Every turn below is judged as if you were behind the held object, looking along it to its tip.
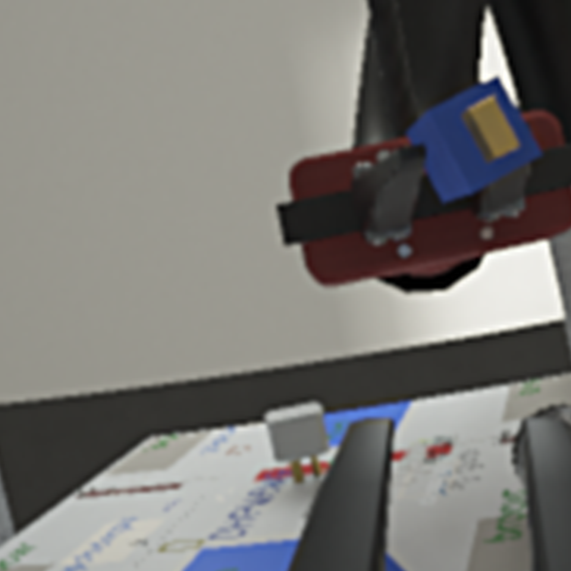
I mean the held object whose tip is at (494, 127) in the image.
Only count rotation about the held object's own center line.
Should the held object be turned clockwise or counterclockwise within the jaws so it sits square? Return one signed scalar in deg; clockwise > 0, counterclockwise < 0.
-17
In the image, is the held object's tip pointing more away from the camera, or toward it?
toward
